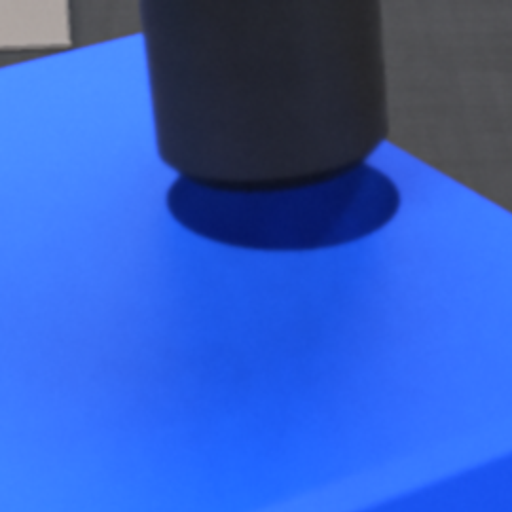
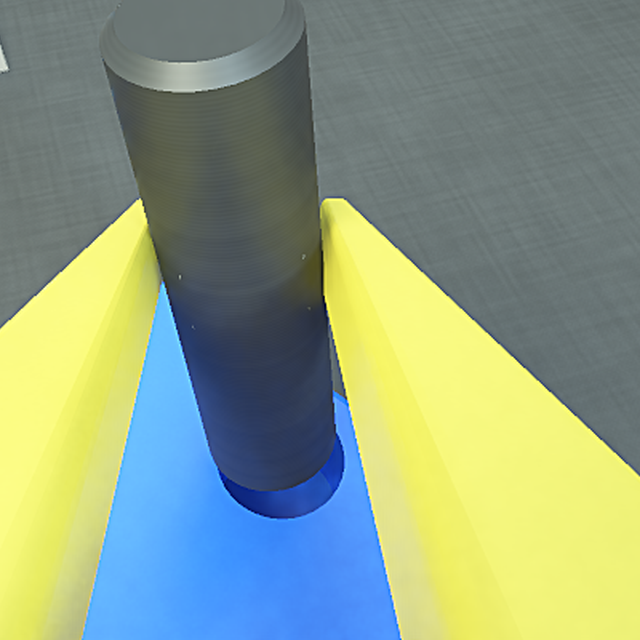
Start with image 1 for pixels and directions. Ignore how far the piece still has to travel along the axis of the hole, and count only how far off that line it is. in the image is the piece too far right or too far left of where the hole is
too far left
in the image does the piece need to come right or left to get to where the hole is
right
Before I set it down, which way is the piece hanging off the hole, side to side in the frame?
Left
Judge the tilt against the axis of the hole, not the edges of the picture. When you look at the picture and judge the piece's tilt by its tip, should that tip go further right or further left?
The tip should go further left.
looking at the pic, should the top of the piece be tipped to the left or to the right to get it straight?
right
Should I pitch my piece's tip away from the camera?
Yes.
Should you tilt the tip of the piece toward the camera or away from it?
away
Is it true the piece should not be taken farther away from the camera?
Yes
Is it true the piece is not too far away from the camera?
No
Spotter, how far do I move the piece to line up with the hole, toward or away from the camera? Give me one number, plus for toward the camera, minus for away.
+2.4 mm
